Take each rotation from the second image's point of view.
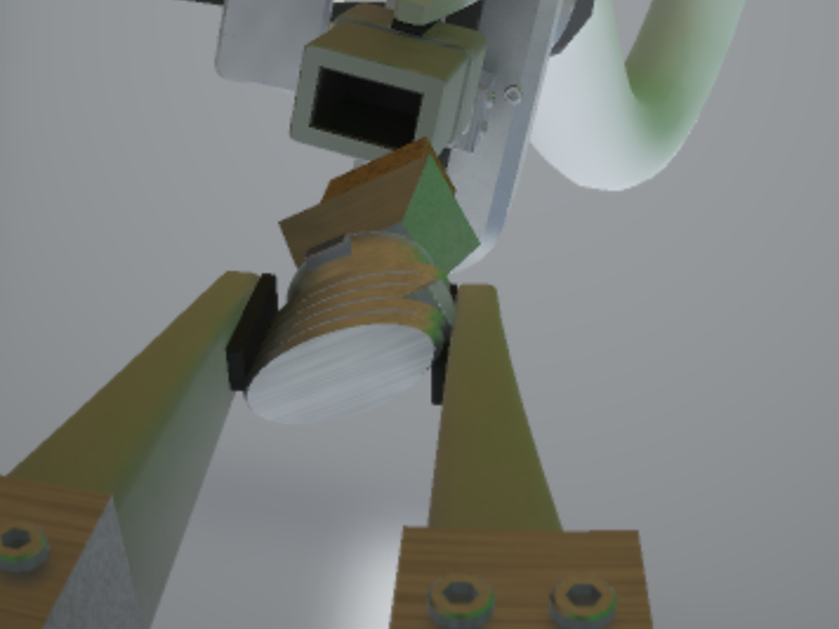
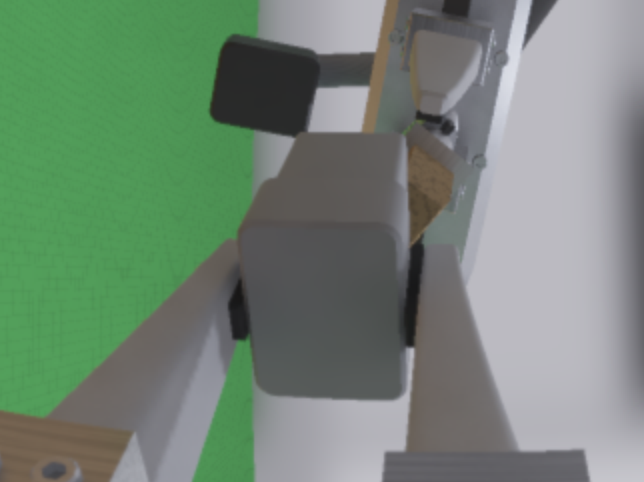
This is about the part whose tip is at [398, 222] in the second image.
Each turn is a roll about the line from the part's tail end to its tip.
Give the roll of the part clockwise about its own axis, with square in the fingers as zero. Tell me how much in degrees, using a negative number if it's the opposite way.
28
